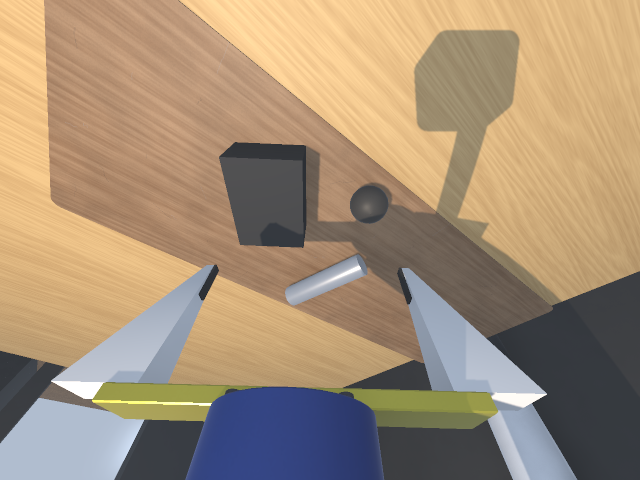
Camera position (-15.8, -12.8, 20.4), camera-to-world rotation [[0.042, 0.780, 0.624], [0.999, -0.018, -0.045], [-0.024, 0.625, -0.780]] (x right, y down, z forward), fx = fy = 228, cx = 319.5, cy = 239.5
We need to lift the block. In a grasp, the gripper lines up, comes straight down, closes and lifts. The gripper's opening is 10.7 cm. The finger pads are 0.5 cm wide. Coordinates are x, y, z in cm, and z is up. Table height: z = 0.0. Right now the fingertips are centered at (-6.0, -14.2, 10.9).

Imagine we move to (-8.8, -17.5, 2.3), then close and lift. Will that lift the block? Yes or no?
Yes

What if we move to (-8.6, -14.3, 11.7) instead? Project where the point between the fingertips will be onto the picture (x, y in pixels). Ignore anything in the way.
(300, 242)

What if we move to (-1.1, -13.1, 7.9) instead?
(327, 284)

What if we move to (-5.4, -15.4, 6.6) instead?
(295, 233)

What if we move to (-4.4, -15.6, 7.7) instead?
(293, 253)

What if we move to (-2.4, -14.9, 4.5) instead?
(307, 246)

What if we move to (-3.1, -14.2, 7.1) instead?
(313, 259)

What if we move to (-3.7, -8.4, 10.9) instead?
(398, 292)

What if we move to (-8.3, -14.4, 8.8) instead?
(303, 217)
